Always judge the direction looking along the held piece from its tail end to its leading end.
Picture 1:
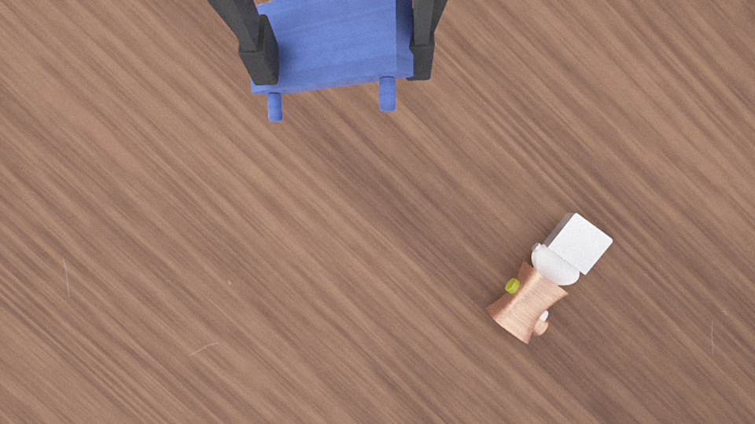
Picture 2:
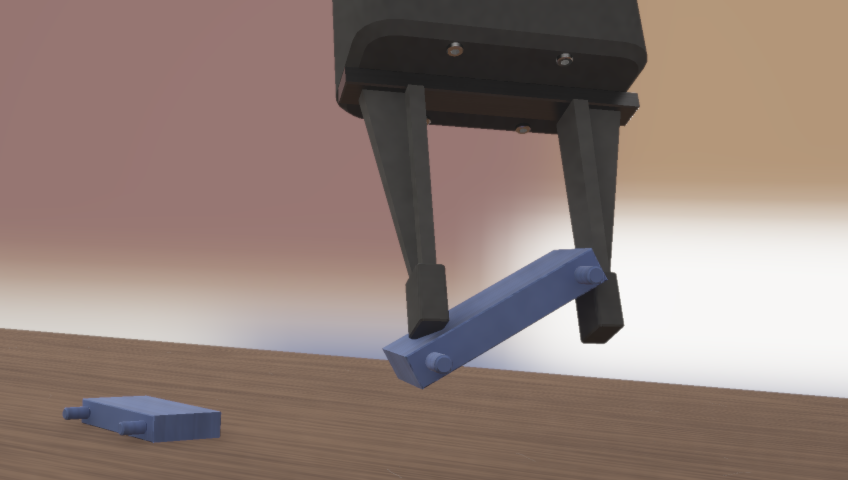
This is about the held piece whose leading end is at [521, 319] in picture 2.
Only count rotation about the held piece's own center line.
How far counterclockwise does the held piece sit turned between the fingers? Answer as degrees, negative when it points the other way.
-31
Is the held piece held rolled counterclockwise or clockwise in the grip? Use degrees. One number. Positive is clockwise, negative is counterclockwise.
31
